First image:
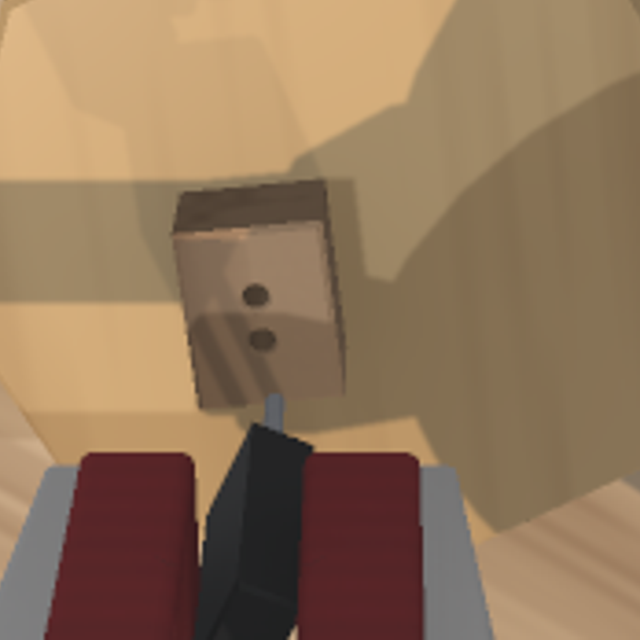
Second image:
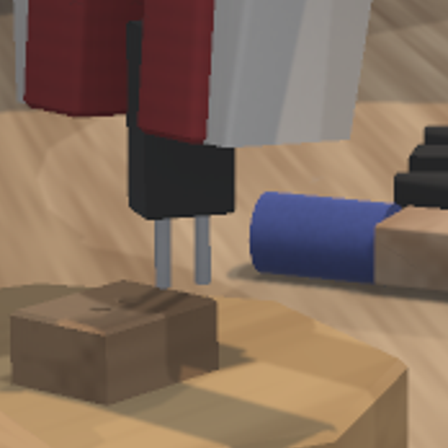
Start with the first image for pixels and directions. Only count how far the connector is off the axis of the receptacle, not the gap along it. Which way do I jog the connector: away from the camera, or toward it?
toward
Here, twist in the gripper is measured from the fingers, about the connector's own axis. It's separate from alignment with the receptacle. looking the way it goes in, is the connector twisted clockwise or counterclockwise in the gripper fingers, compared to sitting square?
clockwise
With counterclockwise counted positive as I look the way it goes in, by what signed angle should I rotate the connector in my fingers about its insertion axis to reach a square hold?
24°
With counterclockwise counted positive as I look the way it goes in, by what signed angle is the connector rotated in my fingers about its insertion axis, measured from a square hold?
-24°
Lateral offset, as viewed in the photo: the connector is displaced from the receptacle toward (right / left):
Right
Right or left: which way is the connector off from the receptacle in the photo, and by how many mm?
Right, 1.1 mm
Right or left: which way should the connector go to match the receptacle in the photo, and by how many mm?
Left, 1.1 mm
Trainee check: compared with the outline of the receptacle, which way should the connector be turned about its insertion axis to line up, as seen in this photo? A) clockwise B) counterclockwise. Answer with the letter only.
B
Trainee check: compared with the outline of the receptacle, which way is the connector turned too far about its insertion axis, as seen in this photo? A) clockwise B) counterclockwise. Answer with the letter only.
A
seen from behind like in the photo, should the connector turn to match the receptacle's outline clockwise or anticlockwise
anticlockwise
